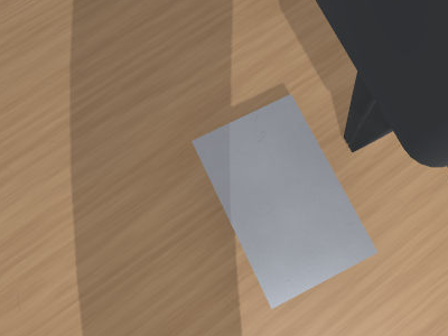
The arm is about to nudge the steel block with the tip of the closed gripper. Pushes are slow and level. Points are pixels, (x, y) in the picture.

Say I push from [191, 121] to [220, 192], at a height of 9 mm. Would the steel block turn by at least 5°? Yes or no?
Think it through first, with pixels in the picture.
In the picture, it goes mostly down.
The center of mass is at [282, 200].
The push's line passes left of the center of mass.
Pushing down, left of the center of mass, turns it counterclockwise.
Answer: Yes
